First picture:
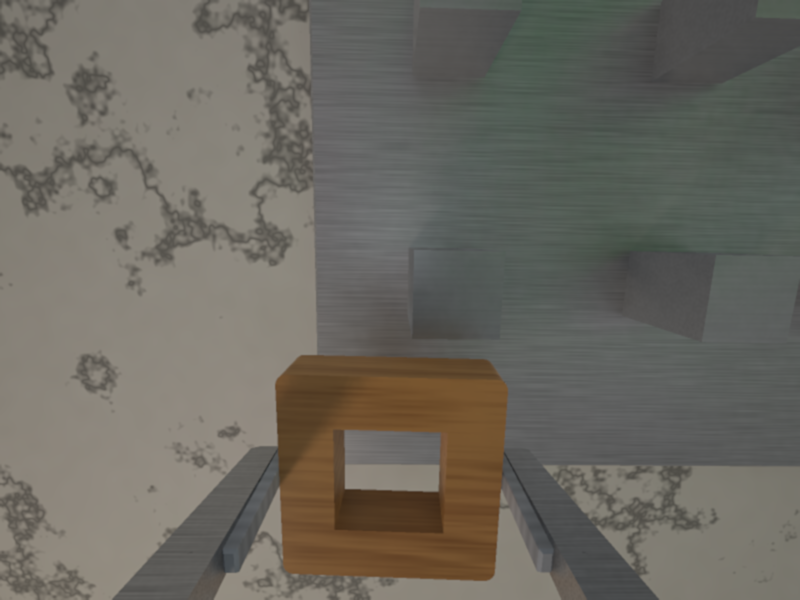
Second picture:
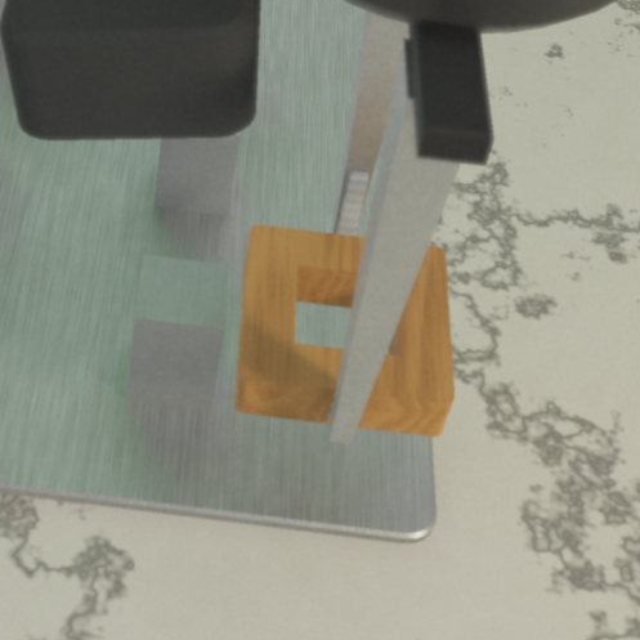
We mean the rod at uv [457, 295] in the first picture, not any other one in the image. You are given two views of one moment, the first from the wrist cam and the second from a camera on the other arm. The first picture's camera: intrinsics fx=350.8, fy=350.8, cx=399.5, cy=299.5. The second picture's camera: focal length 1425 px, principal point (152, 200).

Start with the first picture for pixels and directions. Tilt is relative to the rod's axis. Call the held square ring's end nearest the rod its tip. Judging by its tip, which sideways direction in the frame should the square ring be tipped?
Left
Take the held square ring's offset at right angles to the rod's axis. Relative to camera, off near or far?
Far
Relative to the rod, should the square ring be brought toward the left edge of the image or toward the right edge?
It should be brought toward the right edge.
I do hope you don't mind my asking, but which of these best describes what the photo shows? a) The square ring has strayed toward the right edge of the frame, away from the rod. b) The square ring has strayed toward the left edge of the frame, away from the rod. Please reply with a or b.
b
